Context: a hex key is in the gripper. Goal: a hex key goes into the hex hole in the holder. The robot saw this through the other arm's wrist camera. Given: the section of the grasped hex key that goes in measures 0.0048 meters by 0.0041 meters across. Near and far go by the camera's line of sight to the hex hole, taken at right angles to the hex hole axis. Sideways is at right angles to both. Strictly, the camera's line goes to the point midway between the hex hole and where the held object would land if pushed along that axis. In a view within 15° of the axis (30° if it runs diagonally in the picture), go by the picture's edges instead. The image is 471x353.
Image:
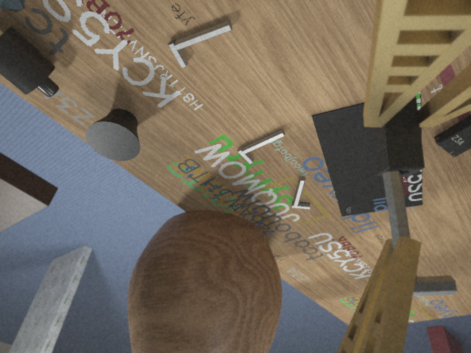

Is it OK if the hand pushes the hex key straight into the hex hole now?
Not yet. Tilt the hex key's tail end 3 degrees left and 3 degrees closer to the camera, pivoting on its tip. Roll it 3 degrees clockwise, as seen from its tail end. Move the hex key 2.2 mm right and 3.5 mm farther from the camera. Then guide it straight in.
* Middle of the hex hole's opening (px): (400, 172)
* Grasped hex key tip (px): (391, 172)
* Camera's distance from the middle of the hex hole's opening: 10.9 cm
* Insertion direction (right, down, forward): [0.01, -0.97, 0.24]

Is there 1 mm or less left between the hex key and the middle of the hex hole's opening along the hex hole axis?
Yes
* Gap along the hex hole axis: 0.5 mm
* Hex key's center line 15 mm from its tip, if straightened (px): (396, 226)
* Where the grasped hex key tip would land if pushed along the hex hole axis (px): (391, 170)
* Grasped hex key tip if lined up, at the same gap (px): (400, 174)
